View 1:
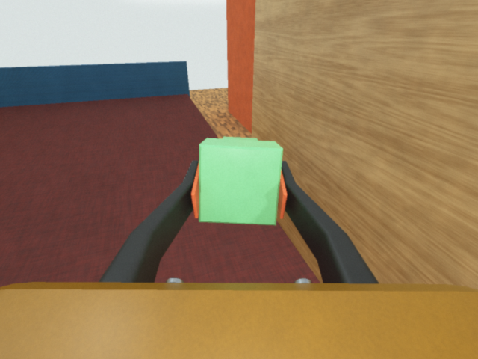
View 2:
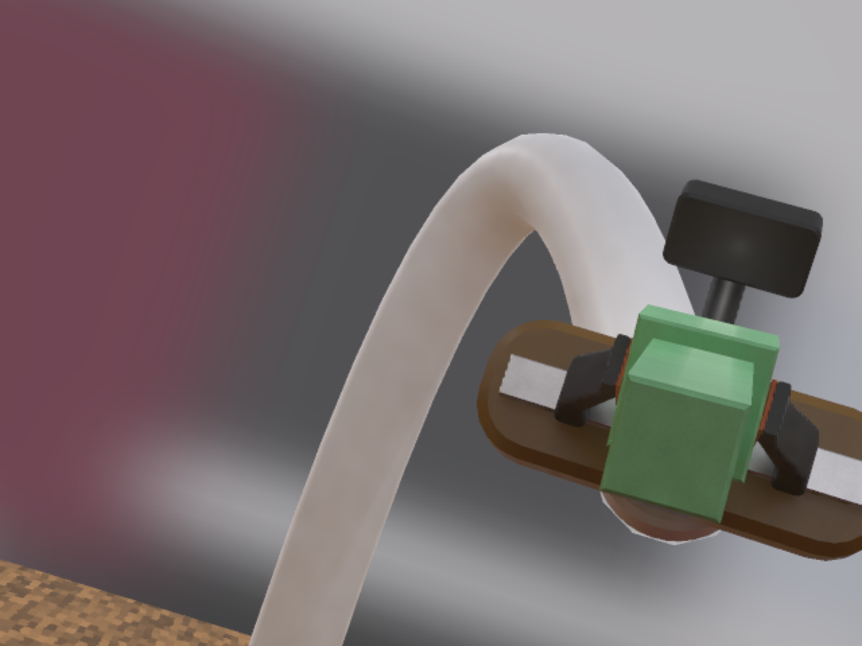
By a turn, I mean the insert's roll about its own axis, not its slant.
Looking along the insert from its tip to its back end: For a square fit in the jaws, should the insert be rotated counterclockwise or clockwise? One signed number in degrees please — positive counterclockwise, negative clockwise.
-2.5

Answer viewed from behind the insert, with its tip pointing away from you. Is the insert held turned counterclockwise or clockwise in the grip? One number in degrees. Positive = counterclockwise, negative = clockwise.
-2.5
